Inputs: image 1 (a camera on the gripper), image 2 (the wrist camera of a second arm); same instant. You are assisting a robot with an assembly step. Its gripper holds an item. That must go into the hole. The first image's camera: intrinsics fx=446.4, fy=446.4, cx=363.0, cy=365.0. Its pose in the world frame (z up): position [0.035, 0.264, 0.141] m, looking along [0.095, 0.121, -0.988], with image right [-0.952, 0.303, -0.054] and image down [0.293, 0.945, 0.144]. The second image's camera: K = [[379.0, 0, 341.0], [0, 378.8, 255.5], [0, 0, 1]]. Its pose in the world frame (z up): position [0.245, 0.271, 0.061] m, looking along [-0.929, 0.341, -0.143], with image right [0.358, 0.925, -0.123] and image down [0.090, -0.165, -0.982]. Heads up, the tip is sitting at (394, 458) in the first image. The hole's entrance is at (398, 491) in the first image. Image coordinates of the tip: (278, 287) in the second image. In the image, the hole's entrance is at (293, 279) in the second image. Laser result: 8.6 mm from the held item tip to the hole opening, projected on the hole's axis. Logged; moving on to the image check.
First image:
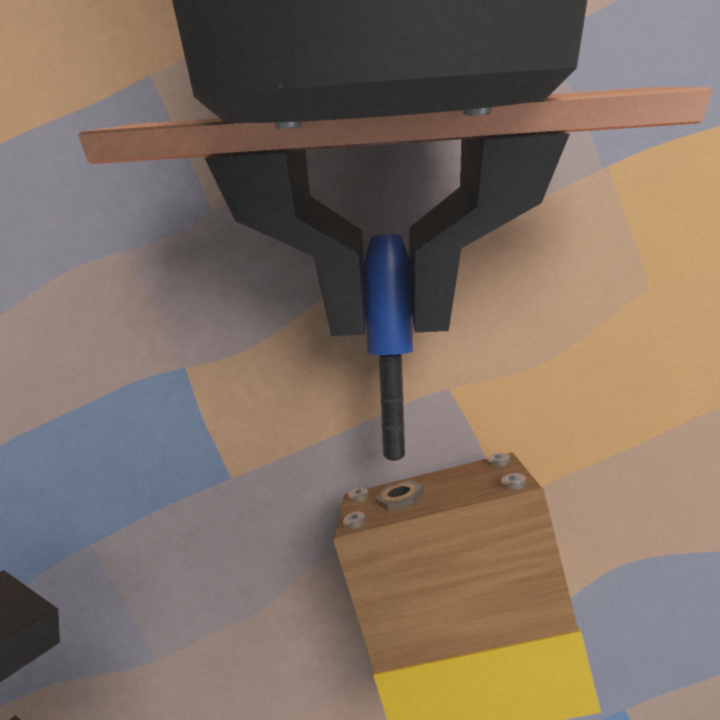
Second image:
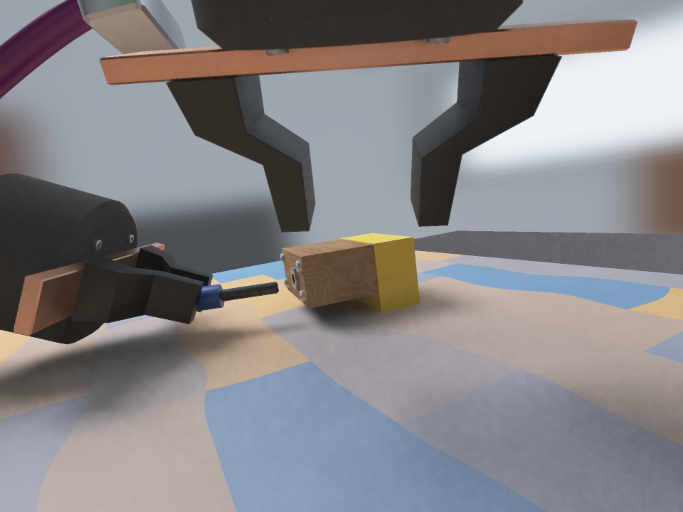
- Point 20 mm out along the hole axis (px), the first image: (379, 424)
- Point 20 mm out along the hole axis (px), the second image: (256, 286)
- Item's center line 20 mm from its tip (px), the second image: (240, 292)
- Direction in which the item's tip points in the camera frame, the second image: [0.99, -0.14, 0.09]
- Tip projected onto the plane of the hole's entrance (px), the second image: (293, 284)
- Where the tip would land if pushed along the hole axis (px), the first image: (402, 486)
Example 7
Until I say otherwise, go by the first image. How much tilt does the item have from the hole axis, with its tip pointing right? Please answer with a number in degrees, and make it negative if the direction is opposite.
-13.4
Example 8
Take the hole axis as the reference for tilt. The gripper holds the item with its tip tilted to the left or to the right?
The tip is tilted to the left.
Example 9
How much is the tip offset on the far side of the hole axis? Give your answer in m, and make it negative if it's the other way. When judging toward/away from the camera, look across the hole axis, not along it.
+0.0029
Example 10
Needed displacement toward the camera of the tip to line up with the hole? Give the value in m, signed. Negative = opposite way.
+0.0029
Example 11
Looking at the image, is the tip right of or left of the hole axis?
Right
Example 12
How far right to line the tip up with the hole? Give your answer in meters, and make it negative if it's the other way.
-0.0014
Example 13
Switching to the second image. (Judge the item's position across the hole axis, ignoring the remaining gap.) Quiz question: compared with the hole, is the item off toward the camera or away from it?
Away from it
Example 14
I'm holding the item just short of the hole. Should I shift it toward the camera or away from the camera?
I should shift it toward the camera.
